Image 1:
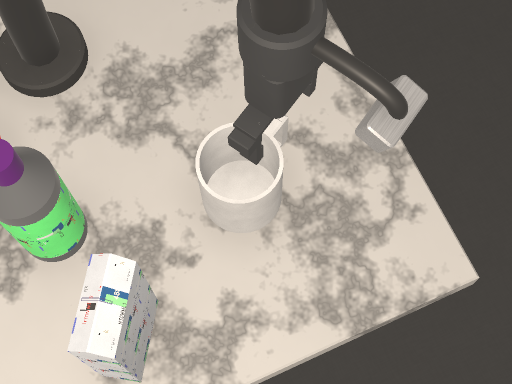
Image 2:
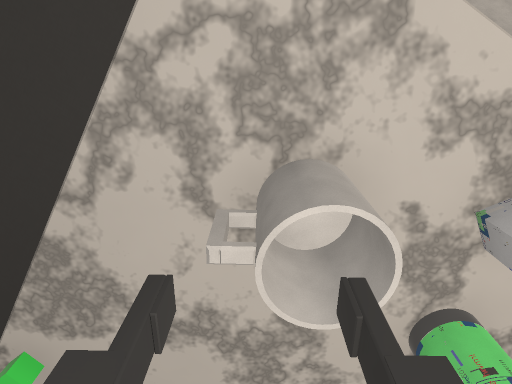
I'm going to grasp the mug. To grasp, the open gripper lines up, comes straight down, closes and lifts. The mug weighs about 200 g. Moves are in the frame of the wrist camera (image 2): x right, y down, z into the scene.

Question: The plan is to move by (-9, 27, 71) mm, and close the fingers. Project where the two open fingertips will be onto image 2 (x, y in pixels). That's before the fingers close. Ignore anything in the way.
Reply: (188, 300) and (294, 302)

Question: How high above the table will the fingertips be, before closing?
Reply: 63 mm

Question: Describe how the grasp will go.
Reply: A finger hits the mug on the way in.
